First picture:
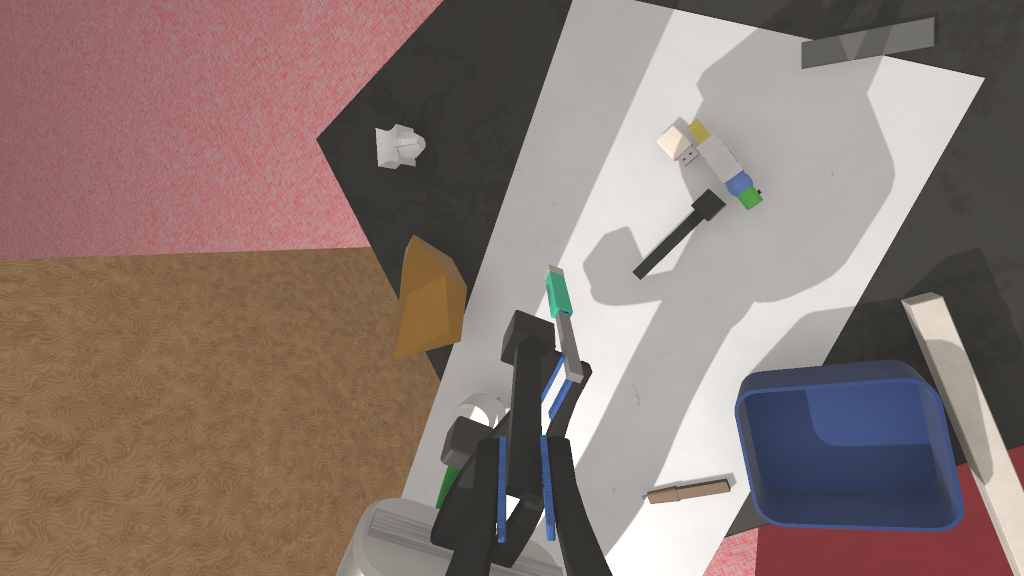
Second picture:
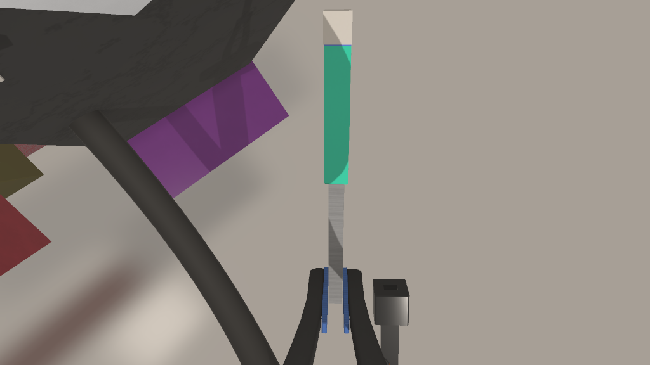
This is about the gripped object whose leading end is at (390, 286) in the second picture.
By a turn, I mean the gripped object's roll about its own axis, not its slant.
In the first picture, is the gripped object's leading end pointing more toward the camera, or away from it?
away
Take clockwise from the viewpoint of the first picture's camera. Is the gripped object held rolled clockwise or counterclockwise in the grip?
clockwise
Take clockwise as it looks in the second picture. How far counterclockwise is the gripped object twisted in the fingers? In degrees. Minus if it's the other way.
24
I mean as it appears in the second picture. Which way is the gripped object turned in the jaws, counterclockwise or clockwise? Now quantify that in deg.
counterclockwise, 24°
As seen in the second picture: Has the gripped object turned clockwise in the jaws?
no
